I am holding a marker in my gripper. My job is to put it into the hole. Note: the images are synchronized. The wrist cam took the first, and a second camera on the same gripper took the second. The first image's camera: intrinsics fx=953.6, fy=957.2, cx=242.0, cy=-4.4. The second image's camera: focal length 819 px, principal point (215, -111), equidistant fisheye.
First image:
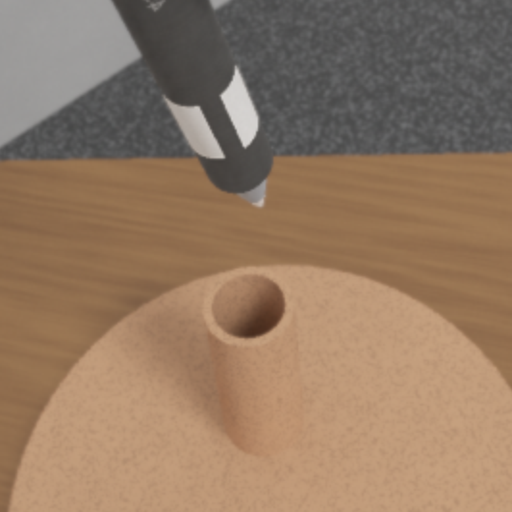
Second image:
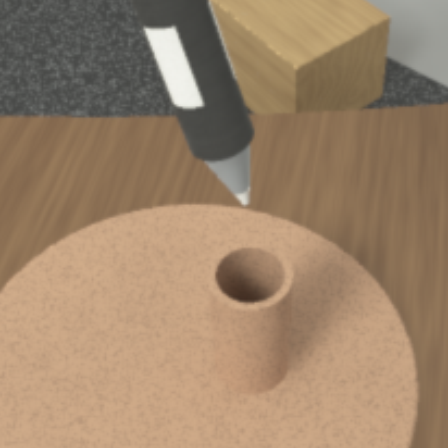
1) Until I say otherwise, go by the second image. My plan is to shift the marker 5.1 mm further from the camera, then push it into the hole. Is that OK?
Not yet. Swing the marker's upper end 14° to the right and 8° nearer to the camera, pivoting on its lower end. Then make that move, and guide it straight in.
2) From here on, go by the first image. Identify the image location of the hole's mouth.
(248, 305)
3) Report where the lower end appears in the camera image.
(259, 204)
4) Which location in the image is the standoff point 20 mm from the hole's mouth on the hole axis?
(240, 248)
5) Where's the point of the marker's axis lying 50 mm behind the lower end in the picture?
(193, 65)
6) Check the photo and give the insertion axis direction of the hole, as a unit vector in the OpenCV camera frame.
[0.09, 0.79, 0.61]
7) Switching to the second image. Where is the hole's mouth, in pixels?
(250, 274)
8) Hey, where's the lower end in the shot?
(246, 202)
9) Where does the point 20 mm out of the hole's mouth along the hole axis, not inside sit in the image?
(248, 225)
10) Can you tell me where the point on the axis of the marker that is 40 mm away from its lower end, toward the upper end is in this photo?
(186, 45)
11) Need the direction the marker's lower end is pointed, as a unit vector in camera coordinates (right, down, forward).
[0.28, 0.89, 0.35]
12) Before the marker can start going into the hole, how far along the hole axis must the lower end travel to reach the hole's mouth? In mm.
34.6 mm
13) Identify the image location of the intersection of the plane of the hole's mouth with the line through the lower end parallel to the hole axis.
(248, 292)
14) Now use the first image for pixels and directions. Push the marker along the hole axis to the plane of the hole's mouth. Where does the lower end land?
(271, 307)
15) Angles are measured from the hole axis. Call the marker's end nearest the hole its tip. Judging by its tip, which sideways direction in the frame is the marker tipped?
Right
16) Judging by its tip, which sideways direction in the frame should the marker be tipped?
Left
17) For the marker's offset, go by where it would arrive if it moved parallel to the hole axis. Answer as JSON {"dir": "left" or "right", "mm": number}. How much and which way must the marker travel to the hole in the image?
{"dir": "left", "mm": 5.0}
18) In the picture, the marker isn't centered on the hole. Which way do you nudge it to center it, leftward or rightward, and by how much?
Leftward, 5.0 mm
